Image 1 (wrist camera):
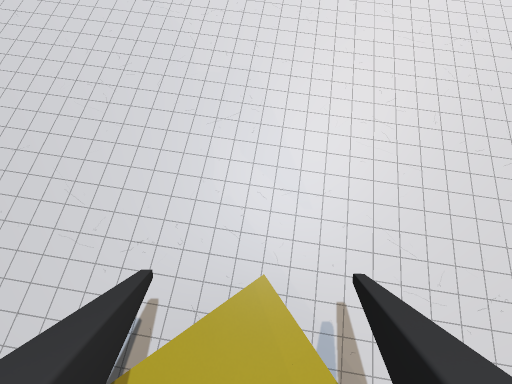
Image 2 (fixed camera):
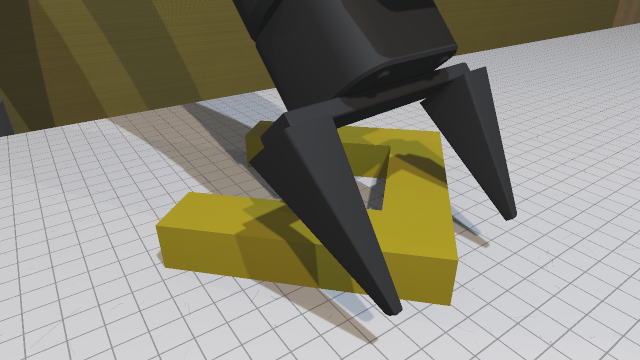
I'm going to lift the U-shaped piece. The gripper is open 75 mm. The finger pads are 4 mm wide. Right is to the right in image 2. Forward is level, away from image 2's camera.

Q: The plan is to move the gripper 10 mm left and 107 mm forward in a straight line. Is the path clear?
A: No.
